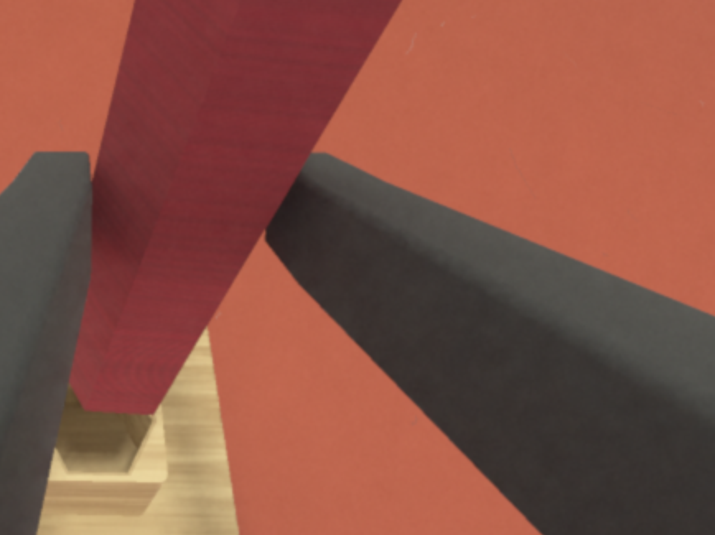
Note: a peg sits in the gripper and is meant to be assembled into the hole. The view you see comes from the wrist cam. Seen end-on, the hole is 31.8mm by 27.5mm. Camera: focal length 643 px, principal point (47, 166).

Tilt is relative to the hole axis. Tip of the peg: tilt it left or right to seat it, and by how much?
Right by 3.9°
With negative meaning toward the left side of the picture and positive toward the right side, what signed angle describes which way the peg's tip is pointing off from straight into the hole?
-3.9°
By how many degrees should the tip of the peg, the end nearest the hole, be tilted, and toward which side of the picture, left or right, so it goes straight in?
3.9° to the right
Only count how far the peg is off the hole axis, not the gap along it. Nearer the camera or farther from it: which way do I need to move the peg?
Nearer the camera.
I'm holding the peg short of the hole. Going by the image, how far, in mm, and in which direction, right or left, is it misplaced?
1 mm, right
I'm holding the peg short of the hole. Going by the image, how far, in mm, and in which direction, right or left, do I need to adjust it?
1 mm, left
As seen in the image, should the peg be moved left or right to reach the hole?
Left
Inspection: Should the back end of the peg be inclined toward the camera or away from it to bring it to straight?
The back end should be inclined 4.3° toward the camera.
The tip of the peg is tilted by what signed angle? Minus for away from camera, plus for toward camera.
+4.3°
